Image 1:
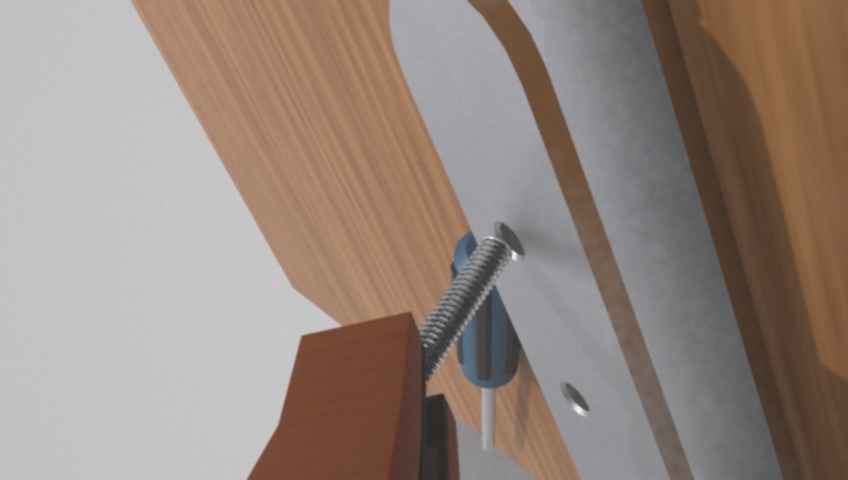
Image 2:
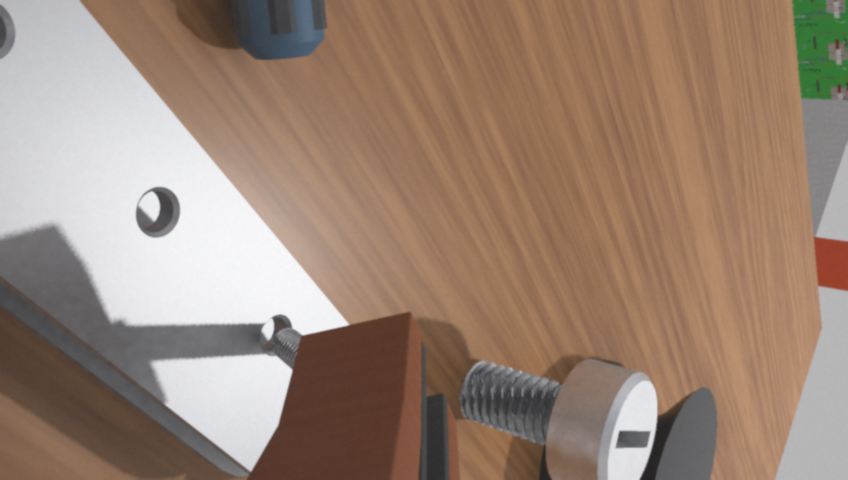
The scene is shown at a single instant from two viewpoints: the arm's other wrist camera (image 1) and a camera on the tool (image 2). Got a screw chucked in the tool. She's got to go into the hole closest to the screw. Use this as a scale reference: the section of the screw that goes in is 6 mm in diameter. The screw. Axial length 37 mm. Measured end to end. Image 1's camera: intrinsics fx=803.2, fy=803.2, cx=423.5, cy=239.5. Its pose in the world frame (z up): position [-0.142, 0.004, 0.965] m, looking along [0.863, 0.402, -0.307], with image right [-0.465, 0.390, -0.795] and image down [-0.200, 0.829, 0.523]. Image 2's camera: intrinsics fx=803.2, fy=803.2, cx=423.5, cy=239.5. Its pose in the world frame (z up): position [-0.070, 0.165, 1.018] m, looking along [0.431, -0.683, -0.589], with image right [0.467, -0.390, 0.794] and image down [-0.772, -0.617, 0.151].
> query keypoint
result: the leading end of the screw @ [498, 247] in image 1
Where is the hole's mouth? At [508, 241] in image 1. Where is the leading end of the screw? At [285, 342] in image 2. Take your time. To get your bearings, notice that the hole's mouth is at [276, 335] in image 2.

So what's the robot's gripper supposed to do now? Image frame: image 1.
Swing the screw's rear end 19° toward the top of the picture and 8° away from the viewer, pivoting on its tip. Shift the screw 1 mm away from the viewer. Then push it straight in.
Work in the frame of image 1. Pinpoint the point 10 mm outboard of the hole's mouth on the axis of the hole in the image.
[462, 273]
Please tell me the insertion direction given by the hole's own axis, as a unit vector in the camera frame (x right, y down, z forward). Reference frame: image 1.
[0.80, -0.52, 0.31]
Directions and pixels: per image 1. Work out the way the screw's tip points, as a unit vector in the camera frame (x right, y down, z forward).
[0.54, -0.72, 0.43]
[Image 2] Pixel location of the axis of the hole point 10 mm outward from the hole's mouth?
[315, 347]
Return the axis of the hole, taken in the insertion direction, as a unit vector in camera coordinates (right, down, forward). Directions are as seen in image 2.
[-0.79, -0.15, 0.59]
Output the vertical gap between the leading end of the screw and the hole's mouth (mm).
2 mm
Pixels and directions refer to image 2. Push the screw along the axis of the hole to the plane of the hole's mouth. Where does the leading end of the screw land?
[276, 339]
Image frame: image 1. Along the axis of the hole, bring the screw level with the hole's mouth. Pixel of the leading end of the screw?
[509, 239]
